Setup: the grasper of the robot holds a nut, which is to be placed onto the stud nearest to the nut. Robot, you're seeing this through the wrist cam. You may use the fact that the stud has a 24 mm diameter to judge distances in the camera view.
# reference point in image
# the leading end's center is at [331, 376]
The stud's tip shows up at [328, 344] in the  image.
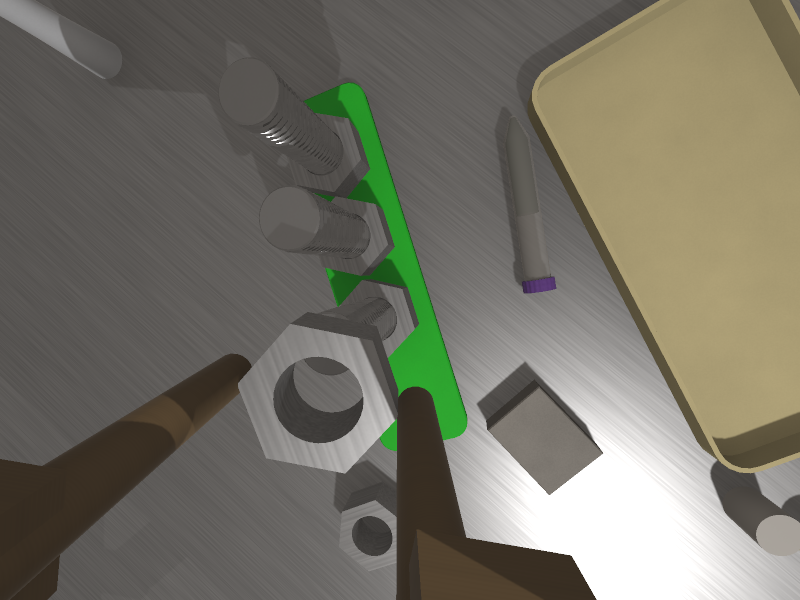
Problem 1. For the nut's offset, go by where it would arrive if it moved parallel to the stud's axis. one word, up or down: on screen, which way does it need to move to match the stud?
up
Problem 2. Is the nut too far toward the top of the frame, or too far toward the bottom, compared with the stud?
Too far toward the bottom
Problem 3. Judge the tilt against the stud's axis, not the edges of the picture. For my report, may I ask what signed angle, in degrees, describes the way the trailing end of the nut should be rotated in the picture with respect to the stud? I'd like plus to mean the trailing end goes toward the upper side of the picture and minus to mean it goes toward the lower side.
+3°
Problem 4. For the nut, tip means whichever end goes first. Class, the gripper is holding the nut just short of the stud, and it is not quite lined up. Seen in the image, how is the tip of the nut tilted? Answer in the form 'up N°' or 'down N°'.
up 3°
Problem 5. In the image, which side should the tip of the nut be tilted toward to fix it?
Right
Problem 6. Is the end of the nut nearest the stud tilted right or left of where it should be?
left
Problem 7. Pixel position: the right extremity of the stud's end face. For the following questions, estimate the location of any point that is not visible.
[358, 345]
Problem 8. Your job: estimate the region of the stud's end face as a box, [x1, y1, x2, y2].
[299, 313, 358, 373]
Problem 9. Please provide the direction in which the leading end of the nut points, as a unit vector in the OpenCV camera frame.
[-0.01, -0.13, 0.99]
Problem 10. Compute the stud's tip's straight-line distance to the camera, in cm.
14.0 cm
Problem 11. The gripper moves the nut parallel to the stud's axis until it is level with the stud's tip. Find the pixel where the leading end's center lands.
[343, 366]
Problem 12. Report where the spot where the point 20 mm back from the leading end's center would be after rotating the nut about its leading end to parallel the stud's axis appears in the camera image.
[306, 396]
